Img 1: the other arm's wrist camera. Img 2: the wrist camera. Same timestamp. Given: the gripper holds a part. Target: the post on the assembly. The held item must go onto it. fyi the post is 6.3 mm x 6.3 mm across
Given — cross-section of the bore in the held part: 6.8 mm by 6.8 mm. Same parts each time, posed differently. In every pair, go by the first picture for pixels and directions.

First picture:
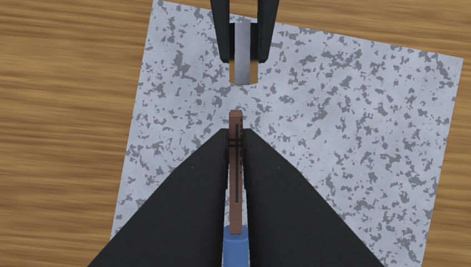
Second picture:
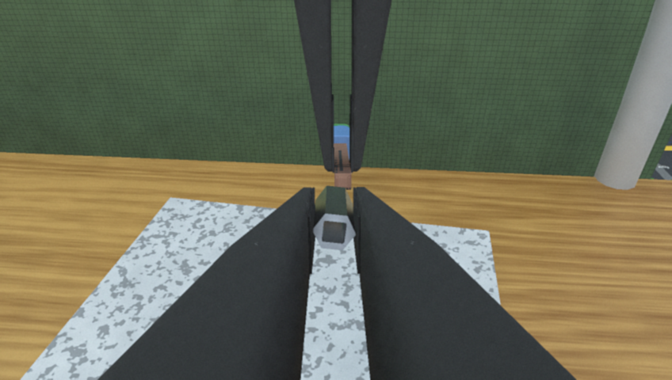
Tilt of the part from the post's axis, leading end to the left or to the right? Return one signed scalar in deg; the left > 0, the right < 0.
0
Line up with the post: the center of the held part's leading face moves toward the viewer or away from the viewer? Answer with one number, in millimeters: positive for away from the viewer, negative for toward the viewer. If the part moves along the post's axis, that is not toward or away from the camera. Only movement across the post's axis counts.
-3.4
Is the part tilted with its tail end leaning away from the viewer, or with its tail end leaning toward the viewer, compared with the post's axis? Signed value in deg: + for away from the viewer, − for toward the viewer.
3
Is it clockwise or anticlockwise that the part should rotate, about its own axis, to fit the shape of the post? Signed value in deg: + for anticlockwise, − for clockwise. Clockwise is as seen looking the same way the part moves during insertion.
7
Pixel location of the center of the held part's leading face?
(243, 83)
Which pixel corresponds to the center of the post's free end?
(235, 111)
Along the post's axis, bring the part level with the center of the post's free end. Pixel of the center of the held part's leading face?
(243, 109)
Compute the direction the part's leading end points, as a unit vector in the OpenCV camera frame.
[0.00, 0.96, 0.29]

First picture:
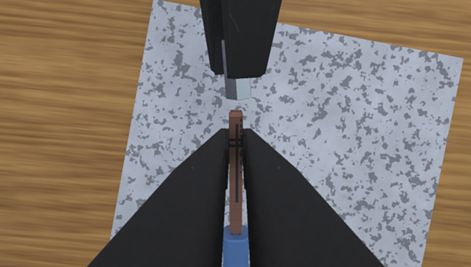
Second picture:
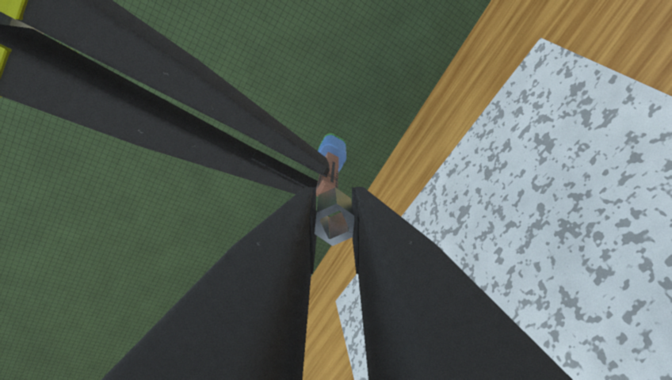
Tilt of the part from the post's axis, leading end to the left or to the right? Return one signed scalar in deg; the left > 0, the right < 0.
-4
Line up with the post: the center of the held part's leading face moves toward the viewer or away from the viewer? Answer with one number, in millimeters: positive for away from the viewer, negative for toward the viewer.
-3.9
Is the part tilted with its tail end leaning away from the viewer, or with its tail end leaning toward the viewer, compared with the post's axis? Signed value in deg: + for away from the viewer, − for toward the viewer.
0
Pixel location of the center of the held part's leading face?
(238, 97)
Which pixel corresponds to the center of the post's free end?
(235, 111)
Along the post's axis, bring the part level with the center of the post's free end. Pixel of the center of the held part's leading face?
(238, 108)
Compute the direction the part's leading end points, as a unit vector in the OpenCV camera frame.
[0.06, 0.94, 0.34]
